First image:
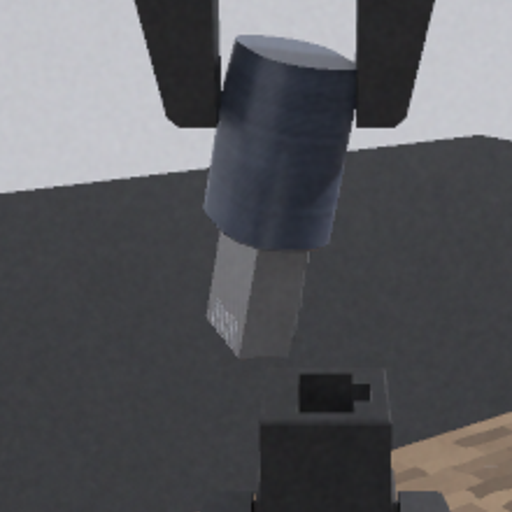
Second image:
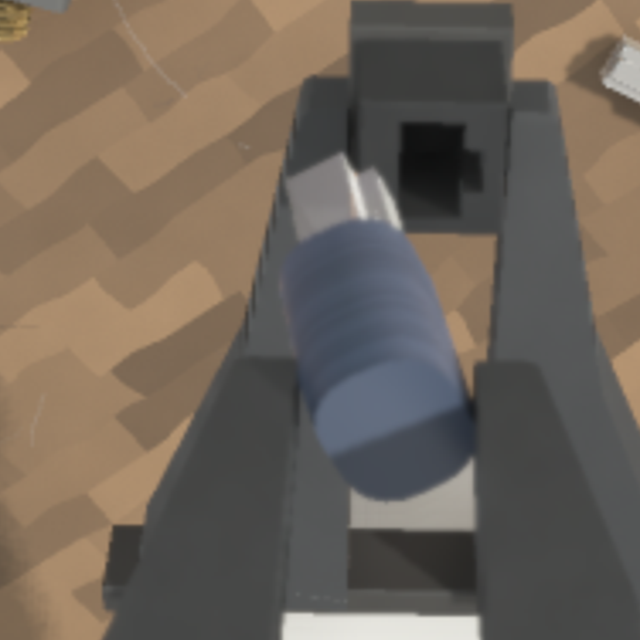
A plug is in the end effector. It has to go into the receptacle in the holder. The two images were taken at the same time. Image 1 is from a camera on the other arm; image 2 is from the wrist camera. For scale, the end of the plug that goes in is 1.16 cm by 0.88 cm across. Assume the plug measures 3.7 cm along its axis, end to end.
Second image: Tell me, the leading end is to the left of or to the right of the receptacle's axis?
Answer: left
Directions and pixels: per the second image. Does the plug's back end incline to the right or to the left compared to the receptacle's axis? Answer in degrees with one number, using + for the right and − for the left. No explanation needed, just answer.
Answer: 11
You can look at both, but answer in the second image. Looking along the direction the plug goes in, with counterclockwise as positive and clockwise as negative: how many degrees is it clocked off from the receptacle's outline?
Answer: 25°
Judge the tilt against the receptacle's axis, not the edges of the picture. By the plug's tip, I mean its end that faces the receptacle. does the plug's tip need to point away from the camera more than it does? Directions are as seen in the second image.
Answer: yes
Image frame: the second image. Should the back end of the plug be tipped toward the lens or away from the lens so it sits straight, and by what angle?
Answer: Toward the lens, 2°
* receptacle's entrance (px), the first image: (325, 392)
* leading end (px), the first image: (245, 338)
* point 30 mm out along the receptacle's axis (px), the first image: (325, 164)
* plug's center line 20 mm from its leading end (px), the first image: (272, 188)
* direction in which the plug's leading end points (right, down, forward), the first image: [-0.18, 0.92, 0.36]
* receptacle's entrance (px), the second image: (431, 171)
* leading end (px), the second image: (336, 205)
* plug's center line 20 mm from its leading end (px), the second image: (366, 318)
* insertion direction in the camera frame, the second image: [0.00, -0.44, 0.90]
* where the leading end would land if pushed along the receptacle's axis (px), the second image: (339, 170)
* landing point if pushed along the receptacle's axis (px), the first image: (247, 392)
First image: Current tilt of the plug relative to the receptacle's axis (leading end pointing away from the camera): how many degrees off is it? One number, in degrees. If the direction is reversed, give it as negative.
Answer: 2
